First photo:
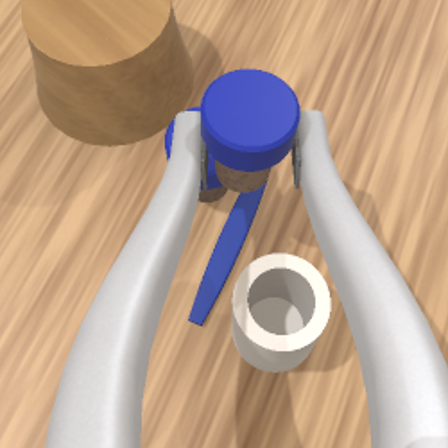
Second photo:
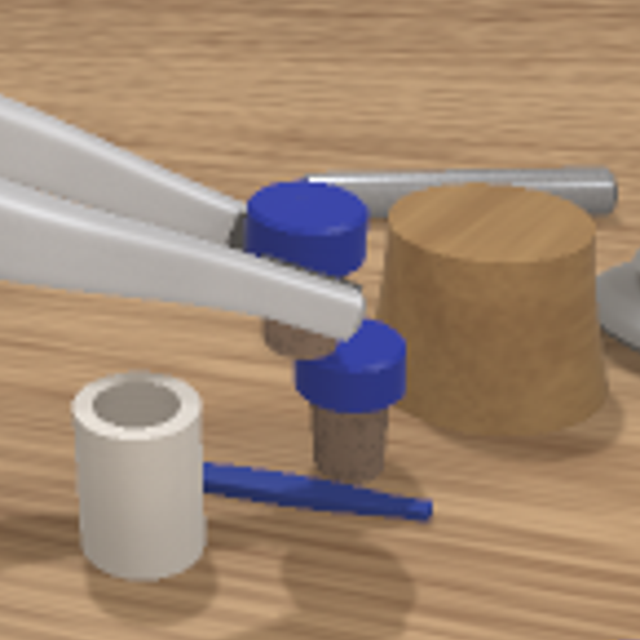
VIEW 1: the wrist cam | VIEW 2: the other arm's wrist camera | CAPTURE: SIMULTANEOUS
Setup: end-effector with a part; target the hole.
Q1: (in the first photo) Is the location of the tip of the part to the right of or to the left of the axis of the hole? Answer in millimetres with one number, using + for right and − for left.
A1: -15.3
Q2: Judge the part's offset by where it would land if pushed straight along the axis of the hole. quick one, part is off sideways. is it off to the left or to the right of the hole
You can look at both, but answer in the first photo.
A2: to the left
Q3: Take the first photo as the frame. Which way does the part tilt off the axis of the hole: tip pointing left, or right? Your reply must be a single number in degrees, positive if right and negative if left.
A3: -2
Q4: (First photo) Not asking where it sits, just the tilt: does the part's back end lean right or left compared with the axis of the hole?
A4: Right
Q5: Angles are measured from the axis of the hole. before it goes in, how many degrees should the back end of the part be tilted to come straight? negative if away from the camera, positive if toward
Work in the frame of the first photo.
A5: +3°
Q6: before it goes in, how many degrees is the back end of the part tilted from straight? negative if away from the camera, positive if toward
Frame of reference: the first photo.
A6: -3°
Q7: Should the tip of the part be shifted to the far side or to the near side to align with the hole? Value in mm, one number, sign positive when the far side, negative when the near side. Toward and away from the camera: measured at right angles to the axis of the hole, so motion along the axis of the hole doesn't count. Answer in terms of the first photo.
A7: -34.3
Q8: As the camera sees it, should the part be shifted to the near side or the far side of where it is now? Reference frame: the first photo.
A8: the near side
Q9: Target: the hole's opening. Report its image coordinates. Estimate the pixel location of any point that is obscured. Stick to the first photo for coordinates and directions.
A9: x=281, y=300
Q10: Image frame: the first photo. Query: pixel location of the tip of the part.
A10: x=242, y=168
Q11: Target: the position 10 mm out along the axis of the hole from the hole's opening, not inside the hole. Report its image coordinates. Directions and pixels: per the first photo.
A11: x=284, y=290
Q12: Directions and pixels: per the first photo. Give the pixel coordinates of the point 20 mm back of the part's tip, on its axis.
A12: x=247, y=131
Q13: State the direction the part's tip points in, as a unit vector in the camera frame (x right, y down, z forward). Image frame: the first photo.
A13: [-0.05, 0.51, 0.86]
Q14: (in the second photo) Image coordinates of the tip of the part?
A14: x=300, y=340
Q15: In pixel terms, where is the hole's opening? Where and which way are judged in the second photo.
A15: x=136, y=404
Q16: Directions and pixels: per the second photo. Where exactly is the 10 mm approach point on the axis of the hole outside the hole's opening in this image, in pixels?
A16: x=134, y=360
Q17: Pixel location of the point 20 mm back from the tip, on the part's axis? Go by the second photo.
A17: x=304, y=255
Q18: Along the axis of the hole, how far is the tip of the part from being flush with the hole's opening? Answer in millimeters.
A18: 6.0 mm
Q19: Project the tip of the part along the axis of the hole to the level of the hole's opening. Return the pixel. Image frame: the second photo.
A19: x=300, y=365
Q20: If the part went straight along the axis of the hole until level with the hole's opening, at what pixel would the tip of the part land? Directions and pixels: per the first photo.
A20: x=242, y=177
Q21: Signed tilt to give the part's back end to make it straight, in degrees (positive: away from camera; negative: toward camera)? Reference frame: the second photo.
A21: +2°
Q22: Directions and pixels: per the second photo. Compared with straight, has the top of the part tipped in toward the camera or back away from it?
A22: It has tipped 2 degrees in toward the camera.
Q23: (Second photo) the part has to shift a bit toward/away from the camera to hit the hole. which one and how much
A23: toward, 15.7 mm
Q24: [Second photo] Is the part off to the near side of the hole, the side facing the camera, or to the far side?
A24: far
